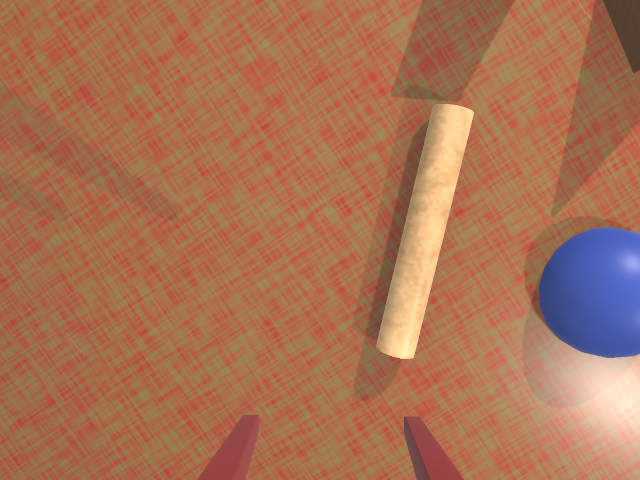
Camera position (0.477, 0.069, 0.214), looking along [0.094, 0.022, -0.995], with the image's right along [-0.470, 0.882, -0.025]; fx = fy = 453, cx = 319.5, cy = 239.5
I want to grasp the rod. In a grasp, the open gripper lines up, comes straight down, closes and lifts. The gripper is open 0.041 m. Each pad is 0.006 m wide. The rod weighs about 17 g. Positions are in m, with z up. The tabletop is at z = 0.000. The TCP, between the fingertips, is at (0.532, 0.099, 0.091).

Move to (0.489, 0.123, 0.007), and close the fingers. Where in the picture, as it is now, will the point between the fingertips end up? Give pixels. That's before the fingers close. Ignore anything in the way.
(422, 277)

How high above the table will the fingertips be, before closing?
0.007 m

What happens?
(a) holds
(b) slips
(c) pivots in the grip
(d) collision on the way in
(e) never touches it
a
